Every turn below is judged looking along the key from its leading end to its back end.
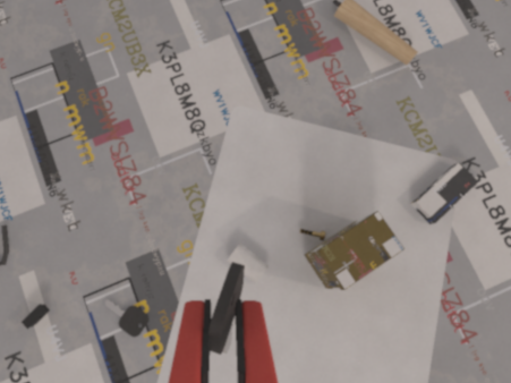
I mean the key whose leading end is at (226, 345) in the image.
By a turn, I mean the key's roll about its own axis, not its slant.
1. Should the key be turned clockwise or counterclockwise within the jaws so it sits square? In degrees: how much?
clockwise, 18.5 degrees
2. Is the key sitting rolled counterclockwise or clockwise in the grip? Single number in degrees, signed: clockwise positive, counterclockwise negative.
-18.5
